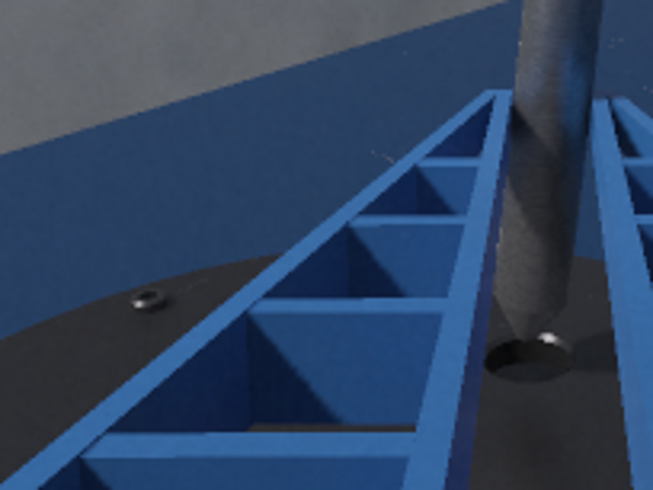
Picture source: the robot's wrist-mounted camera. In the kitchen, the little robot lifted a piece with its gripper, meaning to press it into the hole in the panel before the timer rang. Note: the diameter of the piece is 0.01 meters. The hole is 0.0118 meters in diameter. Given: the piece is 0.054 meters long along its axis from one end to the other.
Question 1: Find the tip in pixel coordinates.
(526, 335)
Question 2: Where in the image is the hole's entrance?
(528, 356)
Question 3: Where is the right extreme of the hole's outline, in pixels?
(570, 356)
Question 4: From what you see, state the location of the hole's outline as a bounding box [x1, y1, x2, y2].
[485, 334, 570, 380]
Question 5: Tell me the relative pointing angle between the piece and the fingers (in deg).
89°
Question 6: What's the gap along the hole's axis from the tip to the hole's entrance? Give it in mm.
5.5 mm
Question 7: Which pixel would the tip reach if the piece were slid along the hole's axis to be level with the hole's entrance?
(526, 375)
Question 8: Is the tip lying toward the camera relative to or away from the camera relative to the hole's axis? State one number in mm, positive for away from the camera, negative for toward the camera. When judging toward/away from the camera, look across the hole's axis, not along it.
-4.7
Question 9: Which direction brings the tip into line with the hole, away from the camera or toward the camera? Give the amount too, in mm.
away, 4.7 mm
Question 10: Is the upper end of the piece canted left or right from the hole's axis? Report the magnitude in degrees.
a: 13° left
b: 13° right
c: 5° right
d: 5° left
c
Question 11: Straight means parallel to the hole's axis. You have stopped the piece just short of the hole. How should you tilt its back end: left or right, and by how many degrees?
Left, 5°
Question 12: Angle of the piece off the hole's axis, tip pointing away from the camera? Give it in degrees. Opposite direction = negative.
+1
